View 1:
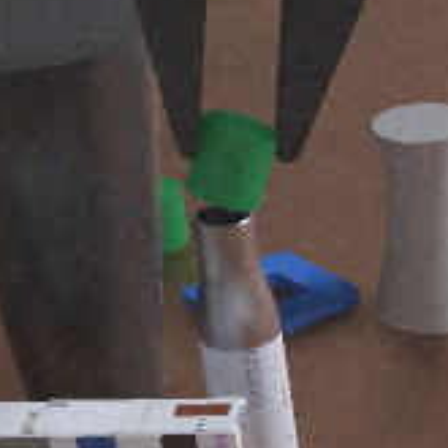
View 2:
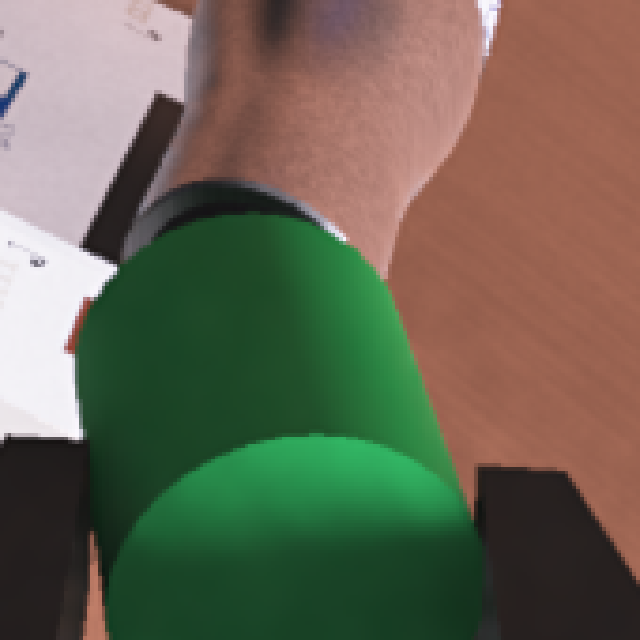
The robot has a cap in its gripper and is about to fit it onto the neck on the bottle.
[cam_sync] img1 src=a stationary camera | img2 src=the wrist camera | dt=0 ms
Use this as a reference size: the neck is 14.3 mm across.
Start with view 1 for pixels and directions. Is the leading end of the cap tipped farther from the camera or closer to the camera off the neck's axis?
Closer
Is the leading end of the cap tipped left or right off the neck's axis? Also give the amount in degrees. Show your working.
Leading end at (222, 195)
10 mm back along its center line: (232, 155)
If it were straight, that would be at (216, 154)
The difference has a component of 16.5 px right
At about 4.44 px/mm, that's 16.5 / 4.44 = 3.7 mm
Its back end leans asin(3.7 / 10) = 22° that way, so its leading end points left
So: Left, 22°
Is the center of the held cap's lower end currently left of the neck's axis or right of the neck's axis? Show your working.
Leading end at (222, 195), neck at (221, 214)
Gap along the axis ≈ 4.9 mm
Pushed straight on, it lands at (225, 214)
Its miss has a component of 3.6 px right
Scale that way ≈ 4.37 px/mm
Offset = 3.6 / 4.37 = 0.8 mm
So: Right
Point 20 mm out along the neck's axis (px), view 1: (209, 133)
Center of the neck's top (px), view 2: (243, 295)
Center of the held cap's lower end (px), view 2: (237, 355)
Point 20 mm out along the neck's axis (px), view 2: (148, 551)
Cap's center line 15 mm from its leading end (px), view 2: (288, 563)
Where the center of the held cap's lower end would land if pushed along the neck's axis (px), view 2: (257, 301)
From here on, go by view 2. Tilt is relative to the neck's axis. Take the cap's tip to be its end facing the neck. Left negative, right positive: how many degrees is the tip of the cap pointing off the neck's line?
-21°
